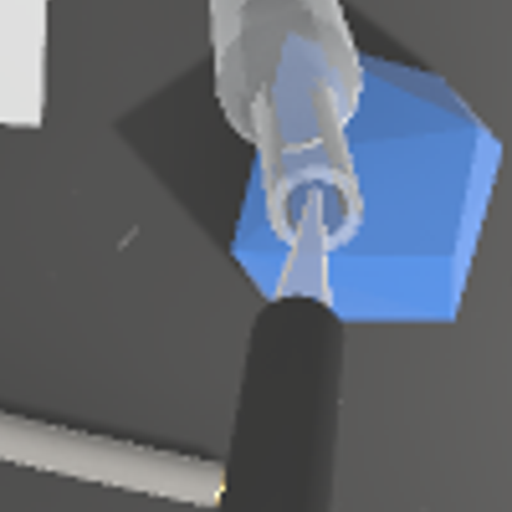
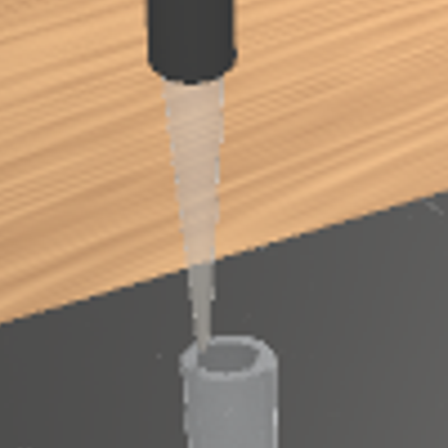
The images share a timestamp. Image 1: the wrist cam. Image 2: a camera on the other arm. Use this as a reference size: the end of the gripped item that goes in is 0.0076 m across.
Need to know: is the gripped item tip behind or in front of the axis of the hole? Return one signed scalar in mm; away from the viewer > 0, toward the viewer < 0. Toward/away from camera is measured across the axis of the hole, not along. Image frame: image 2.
-0.6
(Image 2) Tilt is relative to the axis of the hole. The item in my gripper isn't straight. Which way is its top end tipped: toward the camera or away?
Toward the camera.
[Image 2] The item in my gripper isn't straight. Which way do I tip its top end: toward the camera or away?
Away from the camera.
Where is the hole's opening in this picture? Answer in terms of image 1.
(315, 210)
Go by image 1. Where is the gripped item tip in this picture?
(315, 193)
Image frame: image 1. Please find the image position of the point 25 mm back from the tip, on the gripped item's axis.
(305, 273)
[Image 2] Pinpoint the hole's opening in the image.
(227, 357)
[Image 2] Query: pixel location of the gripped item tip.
(203, 347)
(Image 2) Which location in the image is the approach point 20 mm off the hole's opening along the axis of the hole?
(219, 221)
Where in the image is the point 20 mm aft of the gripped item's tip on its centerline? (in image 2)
(198, 218)
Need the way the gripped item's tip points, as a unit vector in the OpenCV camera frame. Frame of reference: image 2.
[0.01, 0.75, 0.66]
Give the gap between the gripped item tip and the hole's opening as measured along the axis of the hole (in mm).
2.0
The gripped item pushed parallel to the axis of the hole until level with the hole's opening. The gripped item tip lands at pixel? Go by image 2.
(204, 360)
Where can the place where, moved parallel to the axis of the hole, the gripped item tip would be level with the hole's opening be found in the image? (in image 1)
(314, 187)
